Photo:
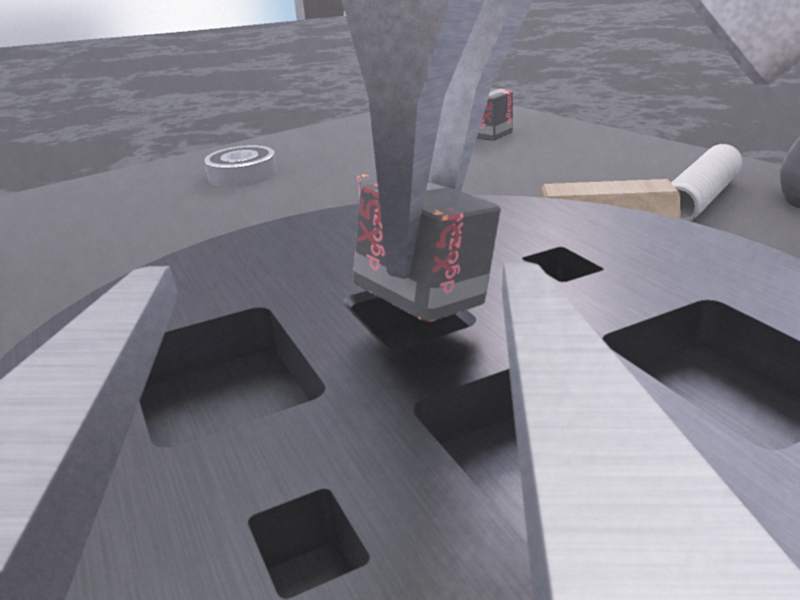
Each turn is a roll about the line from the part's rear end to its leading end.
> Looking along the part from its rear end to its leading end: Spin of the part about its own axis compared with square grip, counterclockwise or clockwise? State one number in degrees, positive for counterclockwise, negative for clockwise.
-26
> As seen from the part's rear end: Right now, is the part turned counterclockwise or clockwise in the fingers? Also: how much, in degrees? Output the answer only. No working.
Clockwise, 26°
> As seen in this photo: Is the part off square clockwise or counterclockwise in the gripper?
Clockwise
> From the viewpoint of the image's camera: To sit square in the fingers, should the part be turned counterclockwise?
Yes
